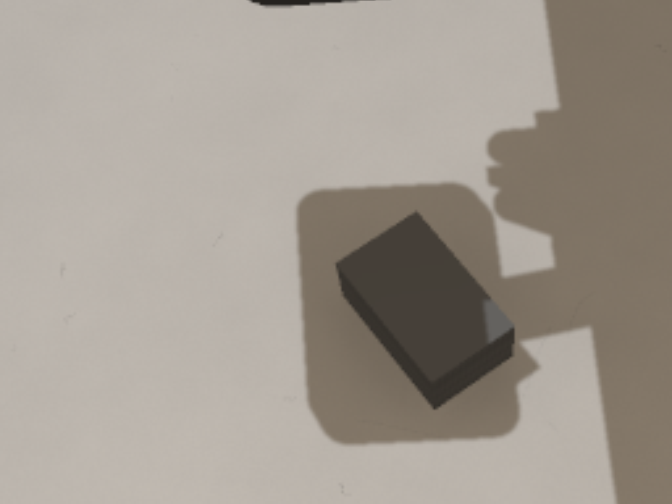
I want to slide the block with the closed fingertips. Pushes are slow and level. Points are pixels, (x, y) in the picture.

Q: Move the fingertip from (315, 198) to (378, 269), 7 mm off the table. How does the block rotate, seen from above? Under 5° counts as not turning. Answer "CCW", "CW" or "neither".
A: neither
